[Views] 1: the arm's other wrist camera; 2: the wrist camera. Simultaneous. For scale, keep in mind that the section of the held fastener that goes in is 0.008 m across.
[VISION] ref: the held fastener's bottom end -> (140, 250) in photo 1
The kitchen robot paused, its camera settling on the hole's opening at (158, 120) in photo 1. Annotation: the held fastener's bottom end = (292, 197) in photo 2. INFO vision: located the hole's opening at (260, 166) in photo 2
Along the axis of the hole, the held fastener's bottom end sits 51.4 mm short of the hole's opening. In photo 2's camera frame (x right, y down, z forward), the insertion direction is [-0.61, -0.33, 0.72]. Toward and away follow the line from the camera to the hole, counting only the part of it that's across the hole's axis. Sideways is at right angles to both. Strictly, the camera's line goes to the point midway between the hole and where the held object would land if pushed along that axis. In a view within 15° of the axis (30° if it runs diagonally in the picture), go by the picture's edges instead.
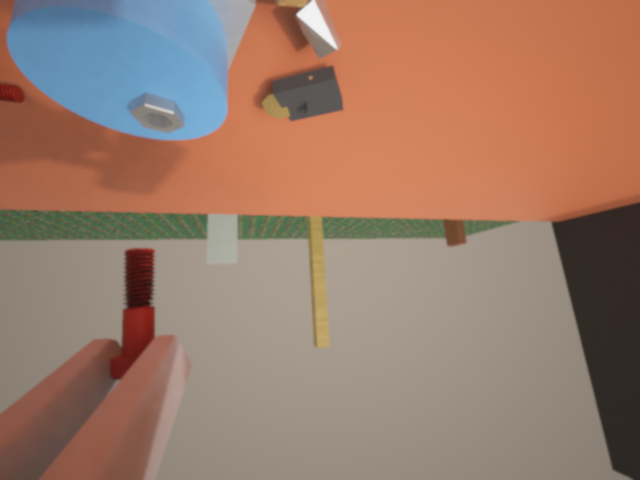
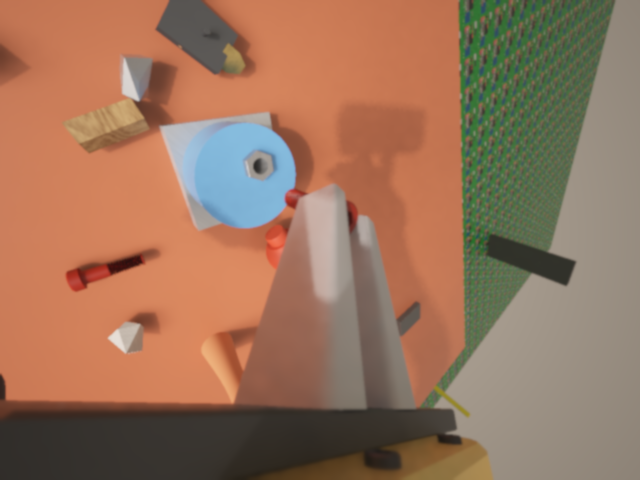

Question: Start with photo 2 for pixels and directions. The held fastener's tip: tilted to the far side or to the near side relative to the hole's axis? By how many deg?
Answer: 4° to the far side

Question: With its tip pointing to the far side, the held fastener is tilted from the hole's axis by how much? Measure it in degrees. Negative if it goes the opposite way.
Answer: 4
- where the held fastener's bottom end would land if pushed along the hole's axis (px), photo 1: (152, 102)
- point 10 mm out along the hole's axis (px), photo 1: (156, 144)
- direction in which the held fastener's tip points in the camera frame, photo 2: [-0.57, -0.30, 0.77]

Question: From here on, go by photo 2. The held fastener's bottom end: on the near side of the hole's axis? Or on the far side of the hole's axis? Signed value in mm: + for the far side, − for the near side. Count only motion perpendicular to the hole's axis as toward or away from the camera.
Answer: -7.3
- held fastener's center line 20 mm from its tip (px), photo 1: (139, 318)

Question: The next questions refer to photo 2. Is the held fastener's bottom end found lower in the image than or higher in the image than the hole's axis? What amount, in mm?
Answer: 7.9 mm lower

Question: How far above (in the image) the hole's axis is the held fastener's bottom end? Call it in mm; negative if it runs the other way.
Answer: -7.9
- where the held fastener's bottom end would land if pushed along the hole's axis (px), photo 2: (243, 175)
